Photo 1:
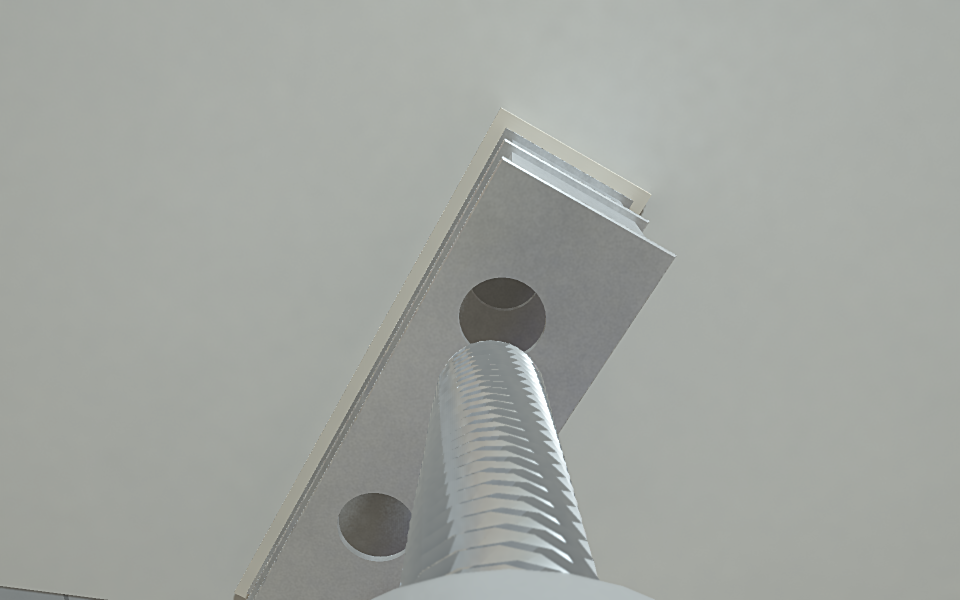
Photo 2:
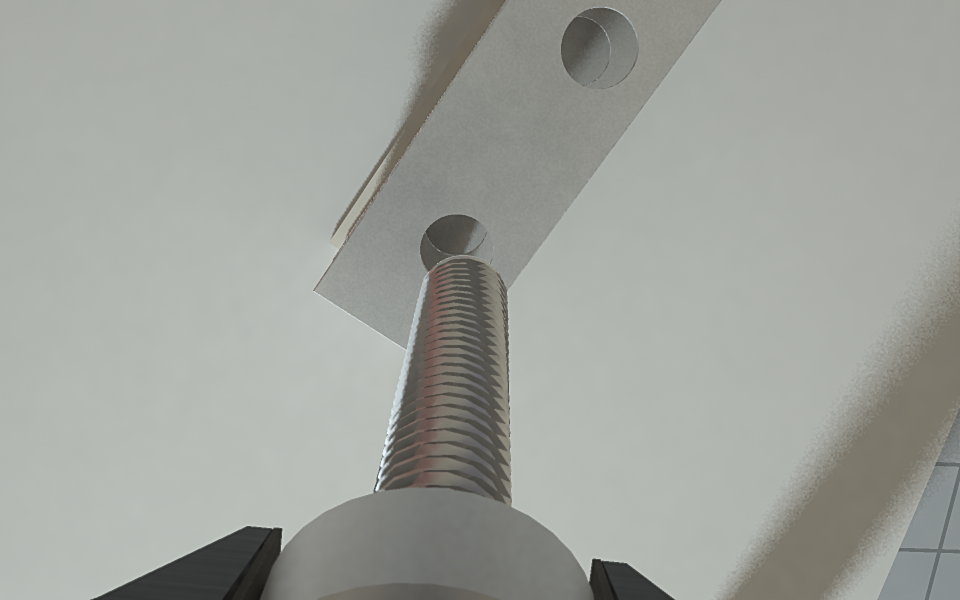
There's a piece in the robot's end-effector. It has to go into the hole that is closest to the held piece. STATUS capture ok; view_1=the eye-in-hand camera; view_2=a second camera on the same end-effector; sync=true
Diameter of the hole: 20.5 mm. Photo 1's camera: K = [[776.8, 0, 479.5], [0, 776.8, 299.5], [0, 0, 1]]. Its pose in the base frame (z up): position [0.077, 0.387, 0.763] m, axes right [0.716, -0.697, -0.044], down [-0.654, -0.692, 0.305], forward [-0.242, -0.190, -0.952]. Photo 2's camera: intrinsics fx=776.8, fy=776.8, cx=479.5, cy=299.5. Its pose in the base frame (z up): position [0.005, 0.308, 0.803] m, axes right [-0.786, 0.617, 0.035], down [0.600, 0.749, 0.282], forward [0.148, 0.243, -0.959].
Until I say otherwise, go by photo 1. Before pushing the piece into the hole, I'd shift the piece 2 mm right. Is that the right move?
Not yet. Swing the piece's tail end 2° left and 8° farther from the camera, pivoting on its tip. Then make that move, and slide it straight in.
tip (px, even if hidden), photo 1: [490, 390]
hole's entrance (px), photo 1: [502, 319]
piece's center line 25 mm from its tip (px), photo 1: [492, 439]
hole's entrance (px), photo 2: [456, 250]
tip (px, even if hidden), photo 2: [464, 293]
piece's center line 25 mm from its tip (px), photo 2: [459, 342]
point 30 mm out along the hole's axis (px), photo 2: [457, 278]
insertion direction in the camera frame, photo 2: [-0.03, -0.28, 0.96]
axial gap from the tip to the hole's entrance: 41 mm
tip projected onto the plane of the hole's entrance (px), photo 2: [461, 253]
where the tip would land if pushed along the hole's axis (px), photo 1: [495, 317]

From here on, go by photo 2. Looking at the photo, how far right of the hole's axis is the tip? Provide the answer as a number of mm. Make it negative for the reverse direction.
1
